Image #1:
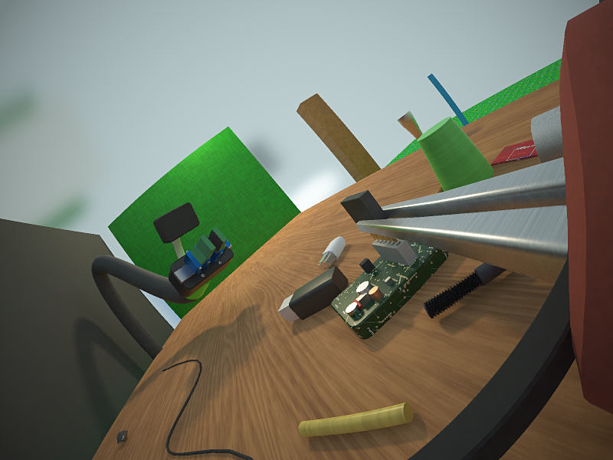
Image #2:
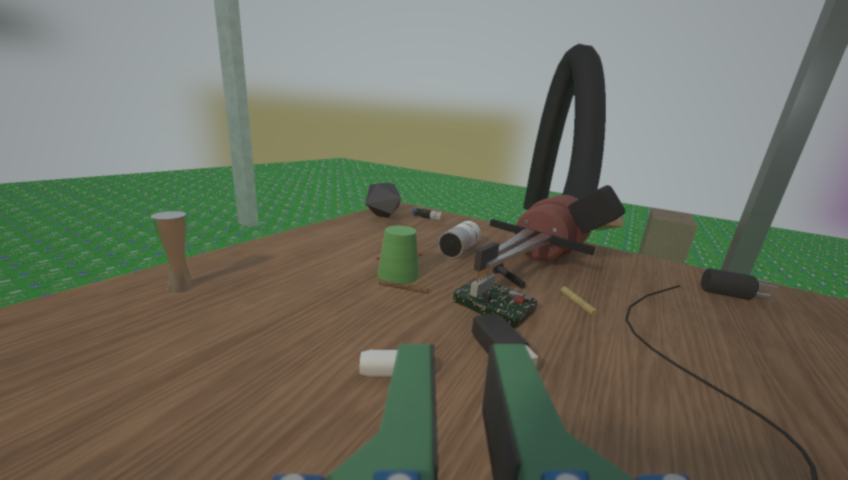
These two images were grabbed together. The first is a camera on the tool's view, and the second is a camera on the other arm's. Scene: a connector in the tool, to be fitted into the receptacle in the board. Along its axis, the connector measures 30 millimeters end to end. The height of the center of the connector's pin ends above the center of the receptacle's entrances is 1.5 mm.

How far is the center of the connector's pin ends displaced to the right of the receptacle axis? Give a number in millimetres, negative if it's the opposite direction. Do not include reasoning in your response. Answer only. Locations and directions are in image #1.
-0.2
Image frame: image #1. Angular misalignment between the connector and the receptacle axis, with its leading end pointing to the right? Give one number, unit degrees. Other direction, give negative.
-1
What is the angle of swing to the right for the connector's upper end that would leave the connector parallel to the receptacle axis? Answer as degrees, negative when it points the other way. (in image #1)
-1
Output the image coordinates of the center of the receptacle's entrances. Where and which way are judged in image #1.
(387, 242)
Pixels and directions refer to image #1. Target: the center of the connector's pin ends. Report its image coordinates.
(385, 240)
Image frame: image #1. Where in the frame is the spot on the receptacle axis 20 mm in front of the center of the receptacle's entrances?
(365, 214)
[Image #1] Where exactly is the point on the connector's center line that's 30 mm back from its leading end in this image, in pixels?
(353, 197)
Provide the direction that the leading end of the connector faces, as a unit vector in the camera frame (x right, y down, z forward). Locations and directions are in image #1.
[0.63, 0.77, 0.12]
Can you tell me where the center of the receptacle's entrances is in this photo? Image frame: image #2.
(483, 278)
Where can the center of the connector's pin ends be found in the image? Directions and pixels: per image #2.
(484, 277)
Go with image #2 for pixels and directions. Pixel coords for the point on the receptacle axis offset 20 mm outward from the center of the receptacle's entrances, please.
(486, 258)
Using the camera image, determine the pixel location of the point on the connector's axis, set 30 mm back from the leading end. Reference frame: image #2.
(488, 246)
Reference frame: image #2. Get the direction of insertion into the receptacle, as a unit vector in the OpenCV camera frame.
[-0.07, 0.94, 0.33]
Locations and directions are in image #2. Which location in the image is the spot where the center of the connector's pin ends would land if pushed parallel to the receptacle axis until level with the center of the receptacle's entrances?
(484, 278)
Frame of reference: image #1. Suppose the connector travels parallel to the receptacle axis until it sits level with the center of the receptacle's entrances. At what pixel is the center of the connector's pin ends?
(386, 242)
